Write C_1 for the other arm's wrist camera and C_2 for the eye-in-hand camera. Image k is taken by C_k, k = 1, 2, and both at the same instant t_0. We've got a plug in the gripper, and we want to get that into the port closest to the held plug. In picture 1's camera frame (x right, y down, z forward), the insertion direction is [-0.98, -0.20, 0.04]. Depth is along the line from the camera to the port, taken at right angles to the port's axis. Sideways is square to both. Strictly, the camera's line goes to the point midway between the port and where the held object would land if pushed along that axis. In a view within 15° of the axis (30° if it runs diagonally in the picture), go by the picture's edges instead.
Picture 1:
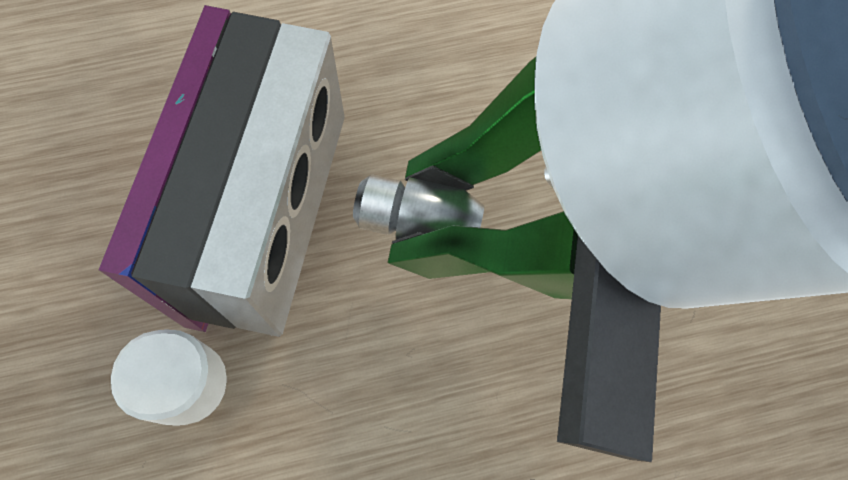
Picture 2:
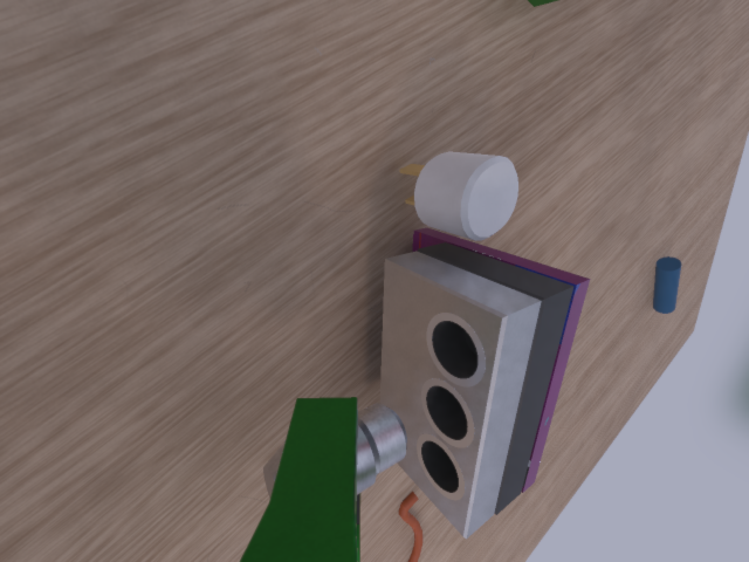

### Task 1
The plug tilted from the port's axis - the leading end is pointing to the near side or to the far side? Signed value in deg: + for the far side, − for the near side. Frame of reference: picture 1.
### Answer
0
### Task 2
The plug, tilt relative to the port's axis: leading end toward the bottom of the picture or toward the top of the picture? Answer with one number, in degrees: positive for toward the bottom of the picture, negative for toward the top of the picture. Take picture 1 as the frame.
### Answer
-1
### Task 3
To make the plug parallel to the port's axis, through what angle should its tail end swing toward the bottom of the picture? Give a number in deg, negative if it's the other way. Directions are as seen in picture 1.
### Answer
-1
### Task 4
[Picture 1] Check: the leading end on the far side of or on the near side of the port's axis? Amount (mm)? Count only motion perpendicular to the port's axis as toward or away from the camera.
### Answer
far side, 3.6 mm
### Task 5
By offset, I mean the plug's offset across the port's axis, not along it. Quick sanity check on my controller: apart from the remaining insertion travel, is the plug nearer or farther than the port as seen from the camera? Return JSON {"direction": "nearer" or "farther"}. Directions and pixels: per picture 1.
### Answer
{"direction": "farther"}
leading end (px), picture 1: (358, 199)
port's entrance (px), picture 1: (299, 181)
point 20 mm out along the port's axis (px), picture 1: (364, 194)
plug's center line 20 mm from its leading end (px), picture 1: (422, 213)
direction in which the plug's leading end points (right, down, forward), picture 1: [-0.97, -0.22, 0.05]
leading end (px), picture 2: (393, 427)
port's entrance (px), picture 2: (445, 412)
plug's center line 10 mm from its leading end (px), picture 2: (366, 442)
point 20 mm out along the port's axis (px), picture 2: (396, 441)
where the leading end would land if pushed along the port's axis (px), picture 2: (436, 403)
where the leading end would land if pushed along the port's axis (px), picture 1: (301, 188)
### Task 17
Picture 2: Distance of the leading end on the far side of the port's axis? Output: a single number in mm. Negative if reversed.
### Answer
2.0
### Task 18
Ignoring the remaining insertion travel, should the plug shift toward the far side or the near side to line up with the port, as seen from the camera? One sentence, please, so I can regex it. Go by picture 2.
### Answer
It should shift toward the near side.
